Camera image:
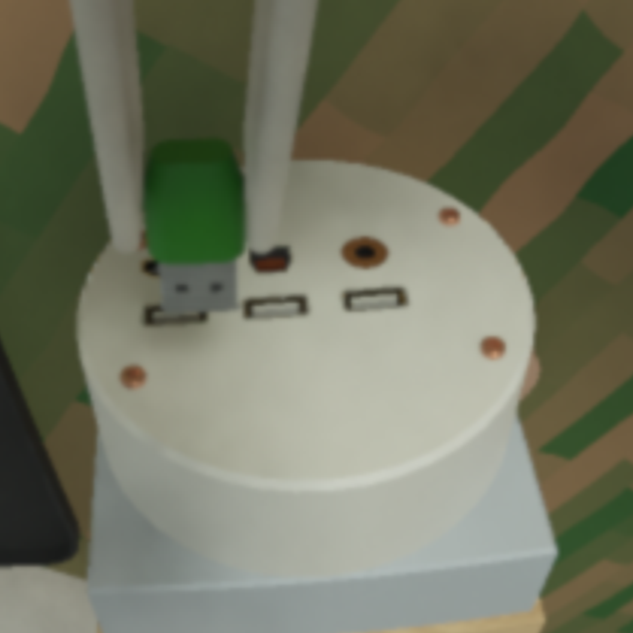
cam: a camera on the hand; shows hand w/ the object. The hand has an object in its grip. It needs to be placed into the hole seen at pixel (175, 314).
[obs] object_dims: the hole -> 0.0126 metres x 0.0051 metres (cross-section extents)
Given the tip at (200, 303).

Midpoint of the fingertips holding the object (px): (193, 186)
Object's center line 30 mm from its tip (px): (191, 153)
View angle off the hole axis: 45 degrees
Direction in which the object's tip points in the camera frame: [0.05, 0.79, 0.61]
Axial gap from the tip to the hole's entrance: 32.6 mm
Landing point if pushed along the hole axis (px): (214, 426)
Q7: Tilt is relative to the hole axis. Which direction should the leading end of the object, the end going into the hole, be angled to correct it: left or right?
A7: right
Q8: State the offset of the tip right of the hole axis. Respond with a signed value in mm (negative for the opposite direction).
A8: 4.8
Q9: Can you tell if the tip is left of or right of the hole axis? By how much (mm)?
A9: Right, 4.8 mm
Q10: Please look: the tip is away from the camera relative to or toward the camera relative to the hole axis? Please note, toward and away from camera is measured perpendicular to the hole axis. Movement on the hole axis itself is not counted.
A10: Toward
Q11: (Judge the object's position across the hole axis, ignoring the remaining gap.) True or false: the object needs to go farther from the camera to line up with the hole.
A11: True
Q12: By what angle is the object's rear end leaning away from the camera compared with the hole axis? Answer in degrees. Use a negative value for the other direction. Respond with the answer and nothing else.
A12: -1
